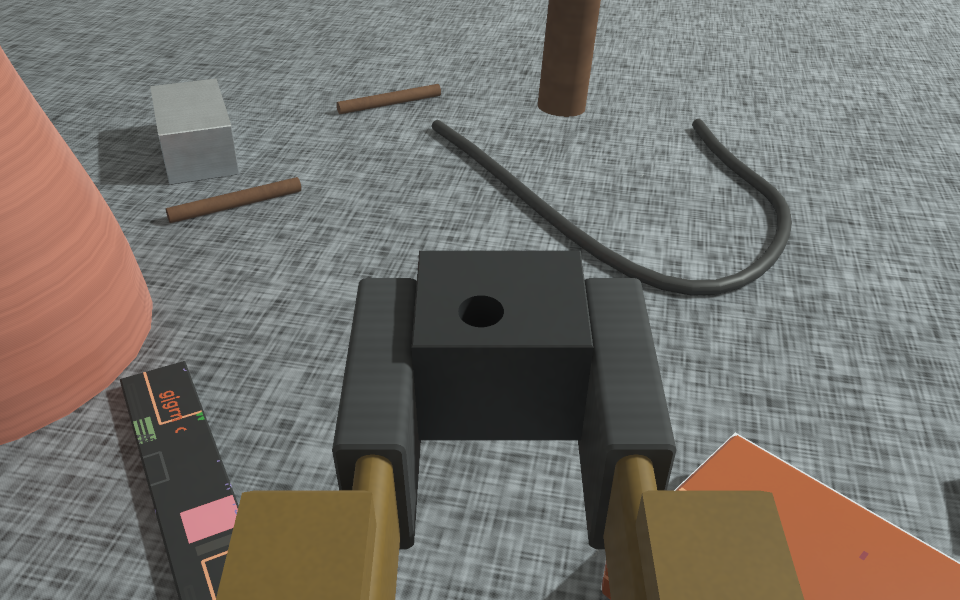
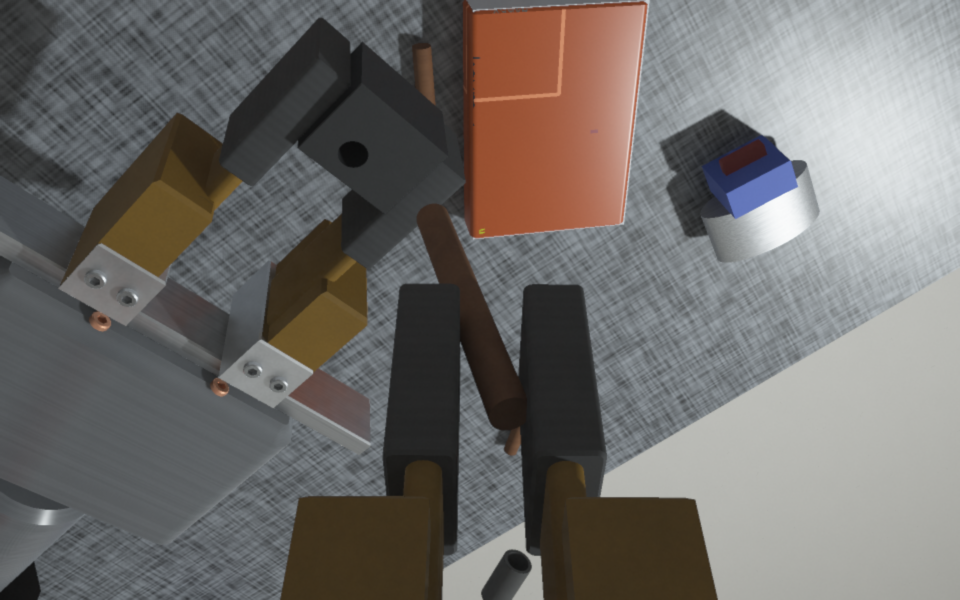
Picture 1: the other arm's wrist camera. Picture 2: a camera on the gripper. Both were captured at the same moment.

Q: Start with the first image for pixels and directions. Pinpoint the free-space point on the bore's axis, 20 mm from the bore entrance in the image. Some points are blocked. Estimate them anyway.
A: (481, 198)

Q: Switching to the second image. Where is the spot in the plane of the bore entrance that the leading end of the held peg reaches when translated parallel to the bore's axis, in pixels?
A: (426, 149)

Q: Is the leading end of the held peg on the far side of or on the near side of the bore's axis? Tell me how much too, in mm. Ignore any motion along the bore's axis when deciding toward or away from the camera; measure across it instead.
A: 1.0 mm to the near side

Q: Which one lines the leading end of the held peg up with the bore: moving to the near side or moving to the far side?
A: far side

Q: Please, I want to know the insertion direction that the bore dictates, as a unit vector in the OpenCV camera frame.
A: [-0.09, -0.64, 0.77]

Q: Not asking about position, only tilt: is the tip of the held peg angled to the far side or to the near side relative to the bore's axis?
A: far side

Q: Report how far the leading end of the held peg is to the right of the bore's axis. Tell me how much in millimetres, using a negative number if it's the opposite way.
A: 15.6

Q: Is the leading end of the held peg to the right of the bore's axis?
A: yes

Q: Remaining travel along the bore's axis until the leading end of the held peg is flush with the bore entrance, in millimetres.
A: 26.2 mm

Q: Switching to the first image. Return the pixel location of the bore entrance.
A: (481, 311)

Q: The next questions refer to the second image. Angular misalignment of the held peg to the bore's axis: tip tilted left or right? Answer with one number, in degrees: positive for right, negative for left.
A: -8

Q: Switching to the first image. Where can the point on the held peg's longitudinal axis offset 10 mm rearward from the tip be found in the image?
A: (570, 31)

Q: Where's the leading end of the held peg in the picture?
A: (561, 107)

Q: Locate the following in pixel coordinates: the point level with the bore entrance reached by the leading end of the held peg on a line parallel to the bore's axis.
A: (550, 258)

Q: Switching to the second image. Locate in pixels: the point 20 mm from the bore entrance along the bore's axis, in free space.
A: (351, 206)

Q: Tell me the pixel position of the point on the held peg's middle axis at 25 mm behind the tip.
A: (461, 291)

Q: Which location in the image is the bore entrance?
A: (353, 154)

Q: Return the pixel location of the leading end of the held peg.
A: (432, 217)

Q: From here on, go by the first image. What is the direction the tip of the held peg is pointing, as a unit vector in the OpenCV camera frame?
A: [-0.06, 0.82, 0.57]
